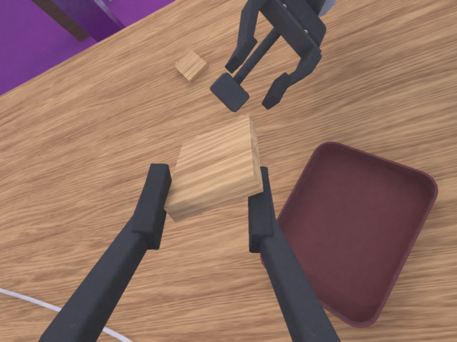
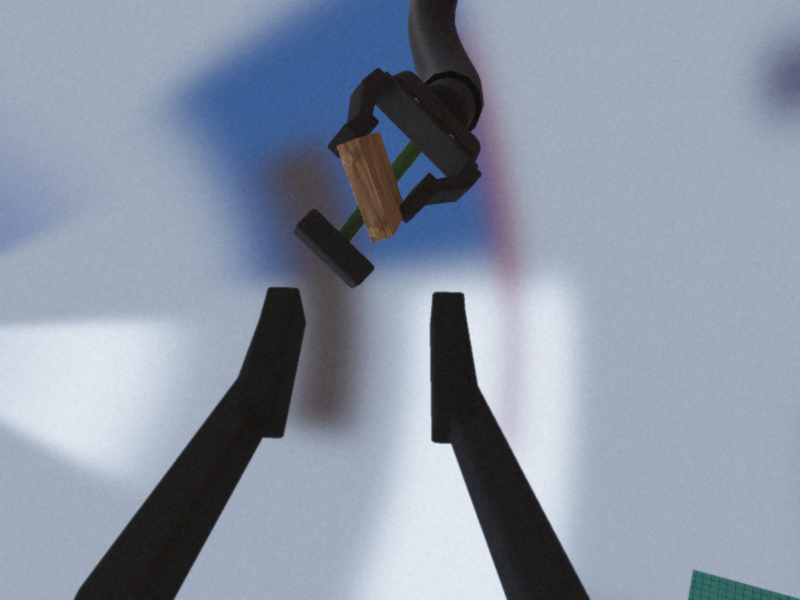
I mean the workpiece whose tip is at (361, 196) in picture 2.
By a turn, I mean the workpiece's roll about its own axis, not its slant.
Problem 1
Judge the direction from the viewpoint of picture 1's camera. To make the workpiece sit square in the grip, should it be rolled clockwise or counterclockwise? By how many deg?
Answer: Clockwise, 28°

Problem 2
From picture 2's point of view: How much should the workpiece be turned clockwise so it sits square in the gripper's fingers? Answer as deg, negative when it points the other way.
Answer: -28

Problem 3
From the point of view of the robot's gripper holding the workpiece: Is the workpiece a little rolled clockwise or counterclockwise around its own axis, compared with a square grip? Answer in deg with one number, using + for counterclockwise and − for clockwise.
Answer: +28

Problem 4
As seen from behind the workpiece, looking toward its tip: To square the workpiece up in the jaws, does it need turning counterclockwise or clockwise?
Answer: Clockwise

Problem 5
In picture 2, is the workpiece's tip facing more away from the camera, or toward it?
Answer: Toward
